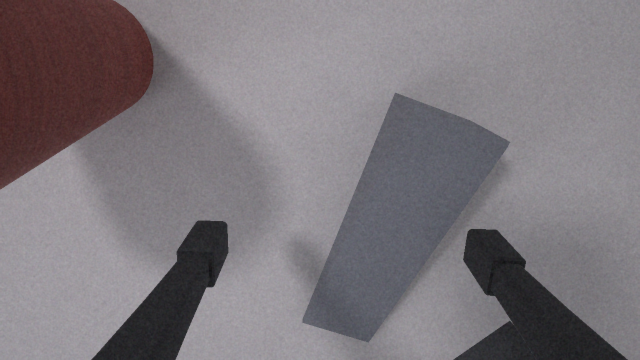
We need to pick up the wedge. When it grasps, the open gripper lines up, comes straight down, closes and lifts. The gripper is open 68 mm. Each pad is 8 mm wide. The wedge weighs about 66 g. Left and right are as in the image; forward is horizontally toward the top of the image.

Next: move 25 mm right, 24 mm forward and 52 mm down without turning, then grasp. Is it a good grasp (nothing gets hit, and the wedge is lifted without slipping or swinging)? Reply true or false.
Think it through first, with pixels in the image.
Open fingertips: (317, 120) and (493, 126)
Their height above the table: 7 mm
Way in: clear.
The fingers overlap it by 30 mm from their tips.
Width at the pads: 34 mm
Once gripped, the pads press on it about 5° from head-on.
Weight: about 66 g
Center of mass: (399, 206), 35 mm horizontally from the middle of where it's gripped
The pads can hold that.
Answer: true

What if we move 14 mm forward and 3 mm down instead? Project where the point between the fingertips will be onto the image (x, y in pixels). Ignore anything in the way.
(347, 192)

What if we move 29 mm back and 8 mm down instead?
(343, 311)
